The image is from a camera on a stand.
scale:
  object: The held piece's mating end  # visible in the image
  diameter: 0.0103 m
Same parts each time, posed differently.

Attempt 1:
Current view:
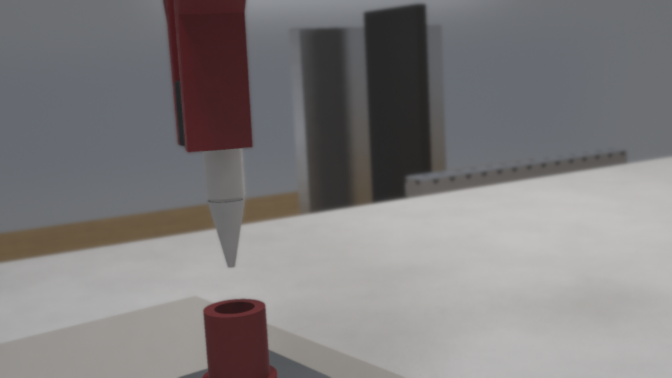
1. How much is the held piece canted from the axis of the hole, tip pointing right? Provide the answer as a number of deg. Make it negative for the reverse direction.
0
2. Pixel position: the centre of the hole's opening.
(234, 307)
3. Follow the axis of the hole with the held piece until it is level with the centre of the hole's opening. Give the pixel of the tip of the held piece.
(234, 307)
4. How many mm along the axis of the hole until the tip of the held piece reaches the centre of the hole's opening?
11.8 mm

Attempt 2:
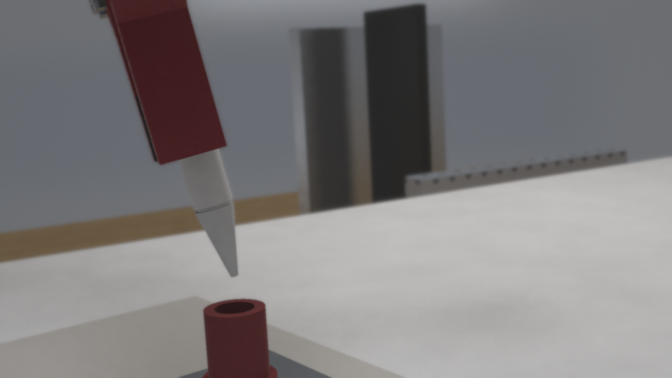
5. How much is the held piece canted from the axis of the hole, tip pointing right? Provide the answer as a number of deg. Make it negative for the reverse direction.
+12
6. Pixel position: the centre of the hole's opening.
(234, 307)
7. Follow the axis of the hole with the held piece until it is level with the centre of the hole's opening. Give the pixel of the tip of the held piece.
(237, 320)
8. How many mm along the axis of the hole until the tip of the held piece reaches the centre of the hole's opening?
12.3 mm

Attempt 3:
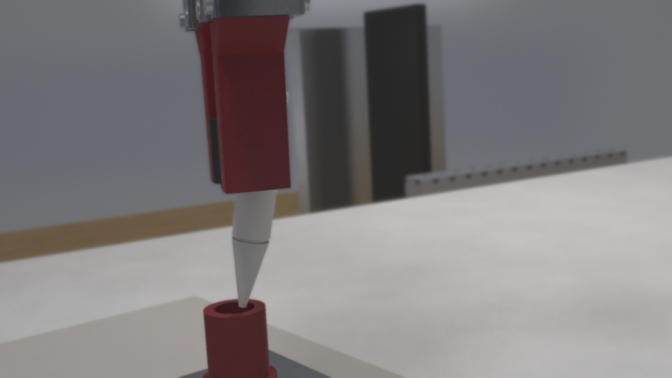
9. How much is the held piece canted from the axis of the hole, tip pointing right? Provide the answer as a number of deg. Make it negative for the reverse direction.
-11
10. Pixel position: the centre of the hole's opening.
(234, 307)
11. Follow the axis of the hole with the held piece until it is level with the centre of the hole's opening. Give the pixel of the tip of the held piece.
(242, 311)
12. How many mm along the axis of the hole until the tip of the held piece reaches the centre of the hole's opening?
1.6 mm

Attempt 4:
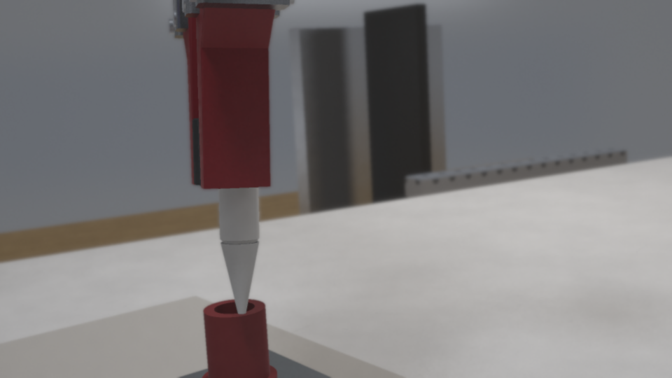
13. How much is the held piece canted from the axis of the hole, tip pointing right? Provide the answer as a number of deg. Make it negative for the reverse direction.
-3
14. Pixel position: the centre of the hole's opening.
(234, 307)
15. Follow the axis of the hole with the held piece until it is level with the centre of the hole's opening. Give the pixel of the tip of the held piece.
(242, 320)
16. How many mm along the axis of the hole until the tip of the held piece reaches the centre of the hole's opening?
1.9 mm
